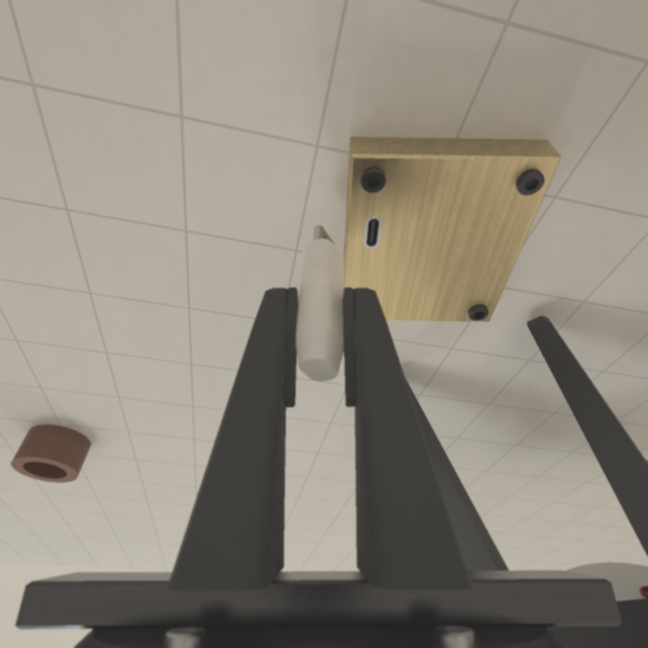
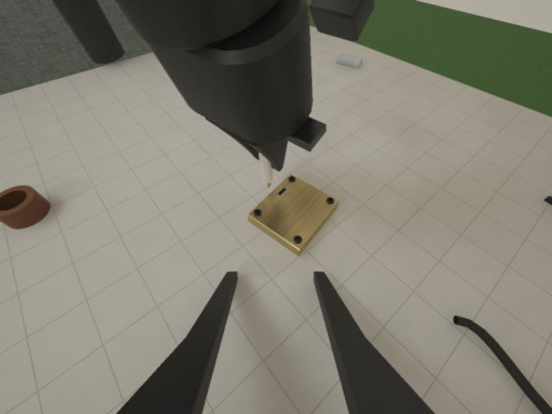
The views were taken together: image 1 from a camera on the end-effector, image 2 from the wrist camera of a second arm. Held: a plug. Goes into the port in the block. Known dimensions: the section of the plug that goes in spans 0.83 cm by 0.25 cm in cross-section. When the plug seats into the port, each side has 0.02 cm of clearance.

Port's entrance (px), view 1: (372, 232)
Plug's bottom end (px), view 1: (324, 236)
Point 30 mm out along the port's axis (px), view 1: (381, 315)
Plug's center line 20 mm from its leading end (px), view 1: (322, 293)
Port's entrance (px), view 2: (282, 191)
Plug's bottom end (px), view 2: (269, 183)
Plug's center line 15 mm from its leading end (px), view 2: (267, 171)
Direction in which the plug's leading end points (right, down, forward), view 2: [0.06, 0.56, 0.83]
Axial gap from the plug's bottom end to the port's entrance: 1.1 mm
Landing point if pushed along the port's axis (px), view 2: (269, 184)
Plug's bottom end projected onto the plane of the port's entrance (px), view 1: (324, 233)
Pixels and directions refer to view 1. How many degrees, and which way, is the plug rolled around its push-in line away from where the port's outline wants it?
30° counterclockwise.
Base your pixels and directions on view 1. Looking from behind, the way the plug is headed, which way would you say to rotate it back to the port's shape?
Clockwise.
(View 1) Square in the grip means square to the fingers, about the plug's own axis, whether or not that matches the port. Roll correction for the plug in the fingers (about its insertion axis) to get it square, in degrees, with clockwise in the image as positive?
30°
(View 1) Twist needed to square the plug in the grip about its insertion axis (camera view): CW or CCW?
CW
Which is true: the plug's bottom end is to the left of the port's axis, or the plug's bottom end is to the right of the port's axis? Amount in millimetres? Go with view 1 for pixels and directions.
12.5 mm left
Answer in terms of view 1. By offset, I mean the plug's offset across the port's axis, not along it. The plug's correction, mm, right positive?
12.5 mm
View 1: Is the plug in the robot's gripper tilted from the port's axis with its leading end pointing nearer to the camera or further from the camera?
Nearer
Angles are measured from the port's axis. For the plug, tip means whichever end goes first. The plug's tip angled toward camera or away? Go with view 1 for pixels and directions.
toward
